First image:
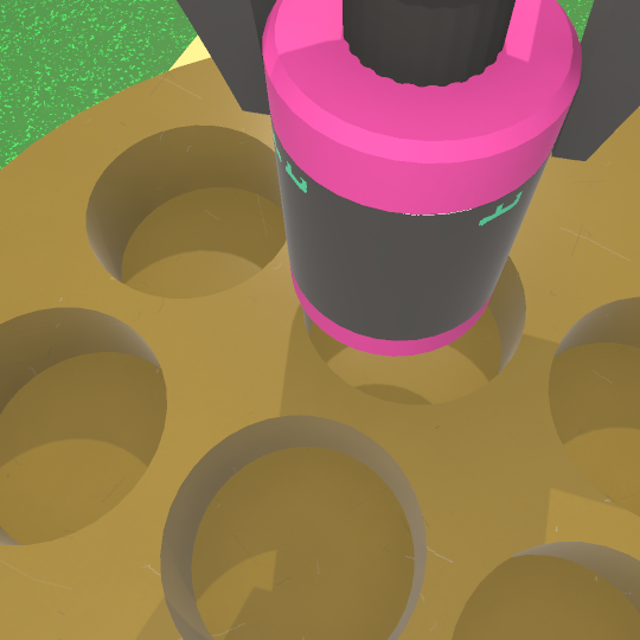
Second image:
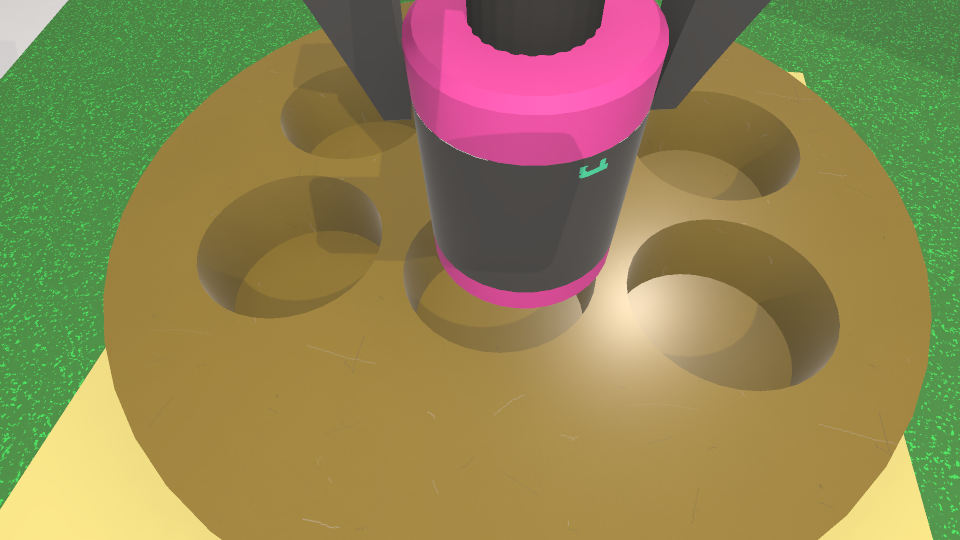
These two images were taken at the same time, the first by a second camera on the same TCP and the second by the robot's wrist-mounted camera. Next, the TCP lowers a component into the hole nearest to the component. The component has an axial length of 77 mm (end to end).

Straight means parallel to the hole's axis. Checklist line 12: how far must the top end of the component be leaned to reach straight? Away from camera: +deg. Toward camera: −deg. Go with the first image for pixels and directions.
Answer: -3°

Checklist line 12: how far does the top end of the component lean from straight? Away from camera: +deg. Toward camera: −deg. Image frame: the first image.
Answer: 3°

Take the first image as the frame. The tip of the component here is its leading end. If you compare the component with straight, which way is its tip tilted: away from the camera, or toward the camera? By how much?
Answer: Toward the camera, 3 degrees

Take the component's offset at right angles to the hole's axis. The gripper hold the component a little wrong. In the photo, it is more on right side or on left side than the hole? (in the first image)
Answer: Left side

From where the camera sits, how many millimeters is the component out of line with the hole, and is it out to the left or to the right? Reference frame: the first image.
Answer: 6.3 mm, to the left

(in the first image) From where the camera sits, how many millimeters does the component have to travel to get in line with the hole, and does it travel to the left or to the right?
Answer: 6.3 mm, to the right
